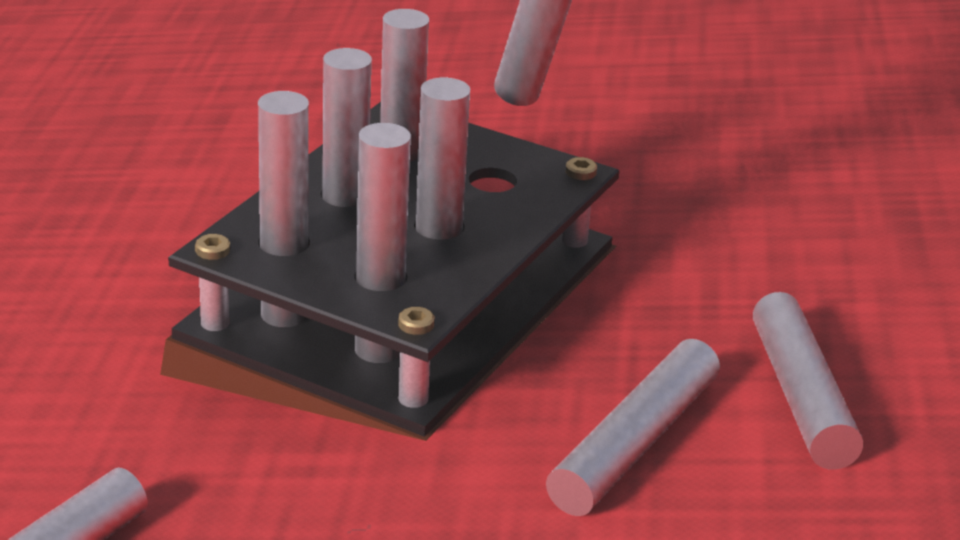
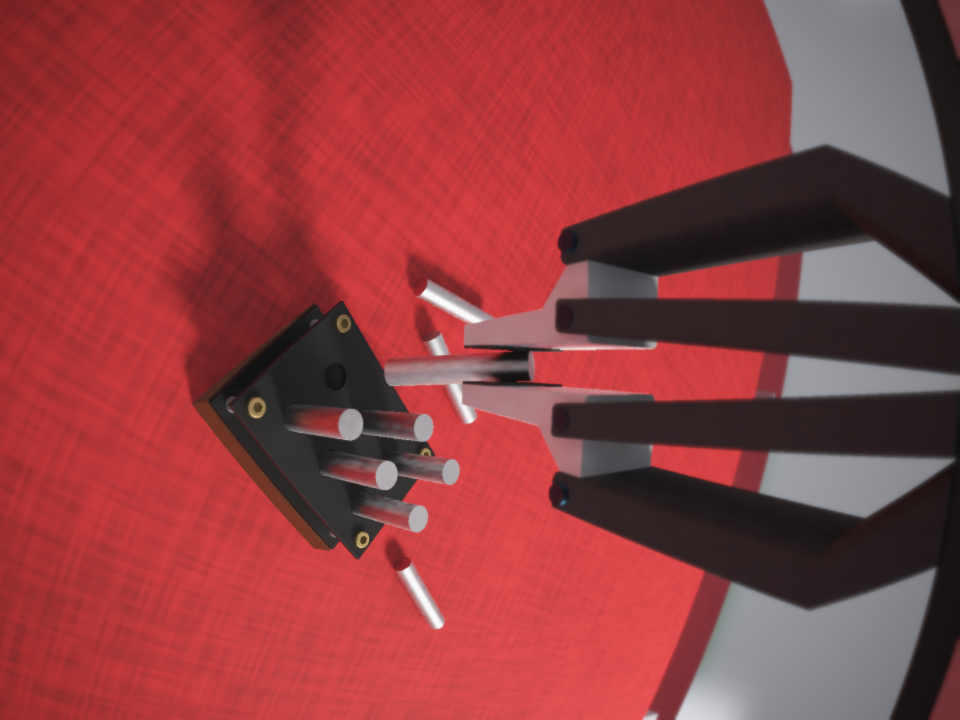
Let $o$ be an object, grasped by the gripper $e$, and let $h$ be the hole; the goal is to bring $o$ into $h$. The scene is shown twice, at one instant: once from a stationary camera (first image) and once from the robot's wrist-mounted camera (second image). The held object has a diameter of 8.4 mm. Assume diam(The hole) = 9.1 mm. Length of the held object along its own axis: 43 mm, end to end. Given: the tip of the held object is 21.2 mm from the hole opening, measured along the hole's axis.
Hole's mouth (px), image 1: (492, 179)
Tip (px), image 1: (517, 88)
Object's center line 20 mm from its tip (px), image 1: (543, 8)
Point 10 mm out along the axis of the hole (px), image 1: (495, 132)
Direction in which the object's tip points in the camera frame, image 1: [-0.21, 0.62, 0.76]
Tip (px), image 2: (390, 371)
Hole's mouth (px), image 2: (335, 376)
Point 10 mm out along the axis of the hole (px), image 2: (354, 376)
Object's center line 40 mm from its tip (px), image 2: (521, 366)
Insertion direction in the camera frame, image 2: [-0.79, 0.01, 0.62]
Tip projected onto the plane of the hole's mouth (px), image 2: (347, 371)
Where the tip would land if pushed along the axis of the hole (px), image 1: (510, 191)
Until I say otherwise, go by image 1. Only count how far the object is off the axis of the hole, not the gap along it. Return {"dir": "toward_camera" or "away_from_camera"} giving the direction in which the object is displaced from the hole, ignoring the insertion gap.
{"dir": "toward_camera"}
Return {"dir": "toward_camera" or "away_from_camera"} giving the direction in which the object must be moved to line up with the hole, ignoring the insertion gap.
{"dir": "away_from_camera"}
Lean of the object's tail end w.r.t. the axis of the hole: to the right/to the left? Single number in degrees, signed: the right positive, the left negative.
10
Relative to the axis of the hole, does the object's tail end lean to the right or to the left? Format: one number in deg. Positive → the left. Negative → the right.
-10
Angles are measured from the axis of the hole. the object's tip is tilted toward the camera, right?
no
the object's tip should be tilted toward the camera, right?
yes
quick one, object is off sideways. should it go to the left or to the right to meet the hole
to the left
